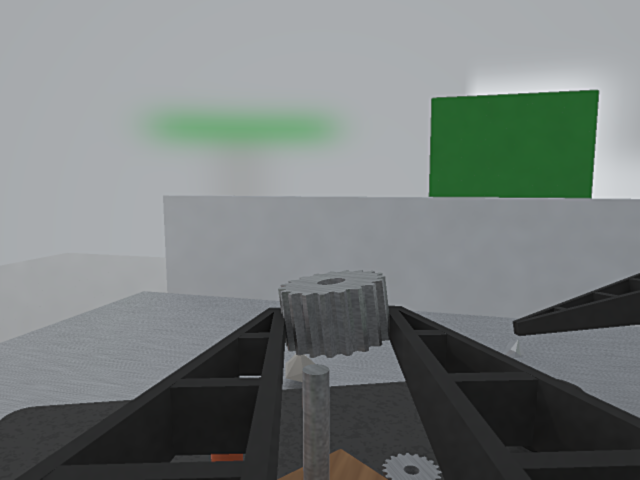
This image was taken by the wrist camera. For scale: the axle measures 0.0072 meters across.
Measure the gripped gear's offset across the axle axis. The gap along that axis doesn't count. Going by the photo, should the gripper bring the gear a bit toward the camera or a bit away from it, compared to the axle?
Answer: A bit away from the camera, 1 mm.
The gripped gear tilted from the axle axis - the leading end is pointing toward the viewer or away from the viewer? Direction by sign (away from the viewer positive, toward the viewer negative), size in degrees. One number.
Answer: -1
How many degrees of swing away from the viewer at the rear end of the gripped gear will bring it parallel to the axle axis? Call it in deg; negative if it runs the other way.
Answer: -1
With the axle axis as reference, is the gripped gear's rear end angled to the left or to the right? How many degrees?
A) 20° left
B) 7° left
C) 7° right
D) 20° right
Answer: B
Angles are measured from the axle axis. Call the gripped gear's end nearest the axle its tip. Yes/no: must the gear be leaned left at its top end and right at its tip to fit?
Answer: no
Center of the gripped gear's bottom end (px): [338, 338]
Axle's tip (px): [315, 369]
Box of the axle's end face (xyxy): [302, 364, 329, 374]
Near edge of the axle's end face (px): [315, 374]
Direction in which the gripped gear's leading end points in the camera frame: [0.12, 0.99, 0.11]
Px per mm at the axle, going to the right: 3.7
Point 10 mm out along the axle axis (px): [315, 333]
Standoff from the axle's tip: 9 mm
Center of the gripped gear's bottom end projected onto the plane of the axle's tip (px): [338, 371]
